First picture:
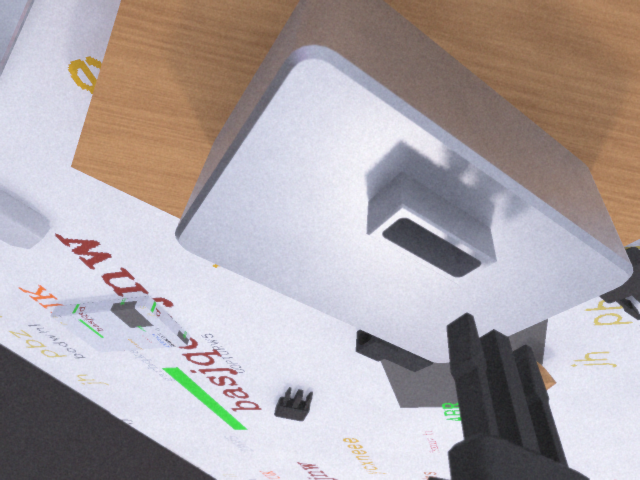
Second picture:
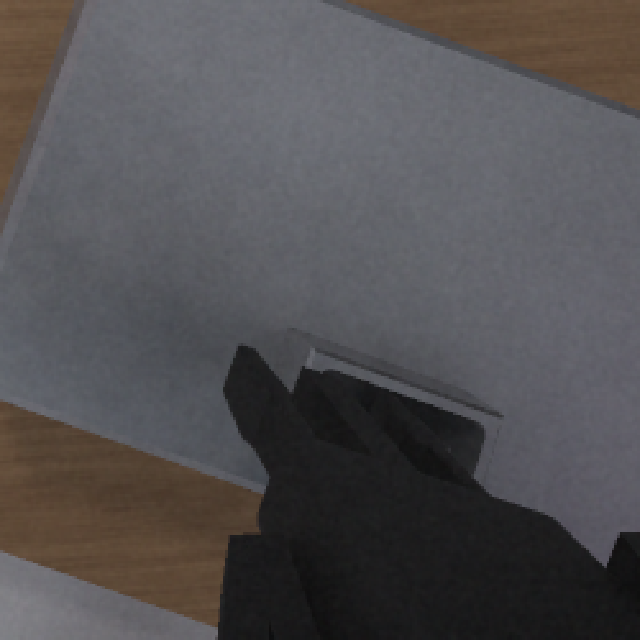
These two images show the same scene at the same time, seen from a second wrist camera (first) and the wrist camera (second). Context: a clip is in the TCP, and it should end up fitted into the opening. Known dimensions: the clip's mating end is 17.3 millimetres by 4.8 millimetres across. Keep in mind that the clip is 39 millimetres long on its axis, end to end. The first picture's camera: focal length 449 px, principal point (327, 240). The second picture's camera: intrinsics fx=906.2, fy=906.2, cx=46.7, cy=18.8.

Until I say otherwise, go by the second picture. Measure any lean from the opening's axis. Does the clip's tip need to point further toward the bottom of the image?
Yes

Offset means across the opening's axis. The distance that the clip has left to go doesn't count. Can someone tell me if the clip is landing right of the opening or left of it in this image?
It's landing left of it.

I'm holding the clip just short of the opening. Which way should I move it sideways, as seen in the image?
Right.

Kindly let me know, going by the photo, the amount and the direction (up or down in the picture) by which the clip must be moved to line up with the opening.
Down, 6.6 mm

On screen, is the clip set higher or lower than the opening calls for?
higher
